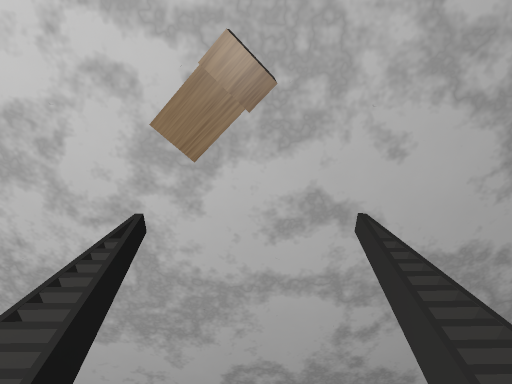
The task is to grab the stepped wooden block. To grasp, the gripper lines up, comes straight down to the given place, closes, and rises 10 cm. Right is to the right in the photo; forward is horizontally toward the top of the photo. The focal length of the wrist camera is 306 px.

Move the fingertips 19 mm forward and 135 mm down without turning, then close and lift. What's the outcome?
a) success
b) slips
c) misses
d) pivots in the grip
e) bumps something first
b
